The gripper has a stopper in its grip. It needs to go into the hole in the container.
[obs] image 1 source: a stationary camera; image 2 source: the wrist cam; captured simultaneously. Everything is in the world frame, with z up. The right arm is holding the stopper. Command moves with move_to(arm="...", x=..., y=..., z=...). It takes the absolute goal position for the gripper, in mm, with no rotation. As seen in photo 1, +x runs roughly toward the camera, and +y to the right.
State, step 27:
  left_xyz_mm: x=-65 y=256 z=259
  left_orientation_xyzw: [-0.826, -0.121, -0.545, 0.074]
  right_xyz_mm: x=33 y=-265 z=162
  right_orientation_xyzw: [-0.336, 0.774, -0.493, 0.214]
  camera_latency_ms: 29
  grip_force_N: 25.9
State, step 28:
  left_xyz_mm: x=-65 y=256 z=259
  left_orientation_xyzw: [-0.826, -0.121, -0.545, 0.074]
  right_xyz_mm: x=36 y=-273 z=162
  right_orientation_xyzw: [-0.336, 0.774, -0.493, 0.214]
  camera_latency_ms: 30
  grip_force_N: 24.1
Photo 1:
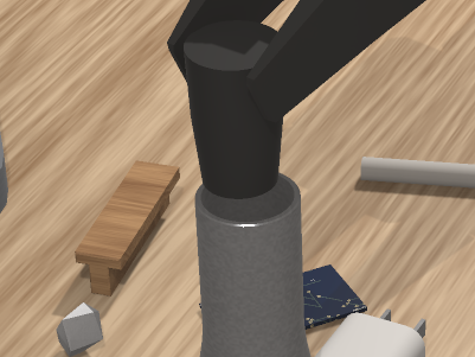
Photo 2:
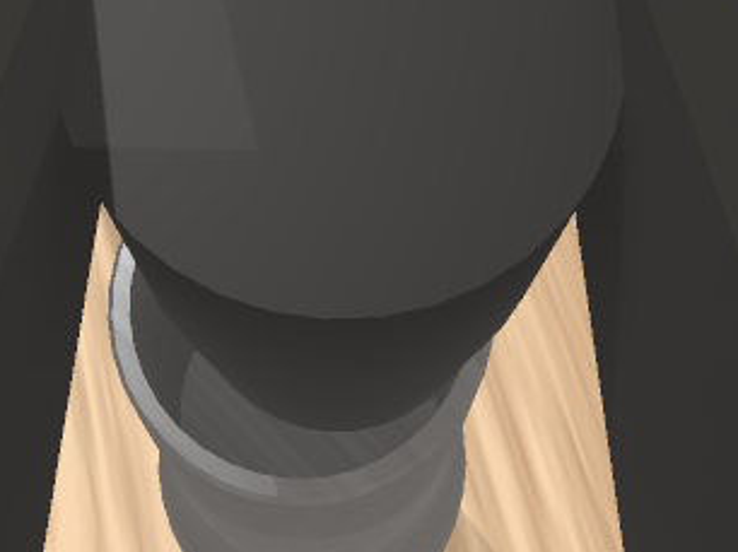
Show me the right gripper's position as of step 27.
x=33 y=-265 z=162
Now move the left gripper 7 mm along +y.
move_to(arm="left", x=-65, y=263, z=259)
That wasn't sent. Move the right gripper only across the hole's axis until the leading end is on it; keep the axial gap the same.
move_to(arm="right", x=38, y=-271, z=162)
